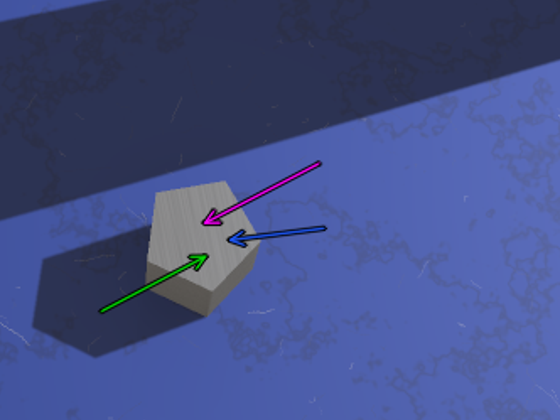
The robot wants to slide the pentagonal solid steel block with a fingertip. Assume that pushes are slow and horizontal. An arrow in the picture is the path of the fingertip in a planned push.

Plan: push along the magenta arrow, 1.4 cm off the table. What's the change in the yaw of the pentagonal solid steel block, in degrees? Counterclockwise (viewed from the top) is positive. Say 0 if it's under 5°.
17
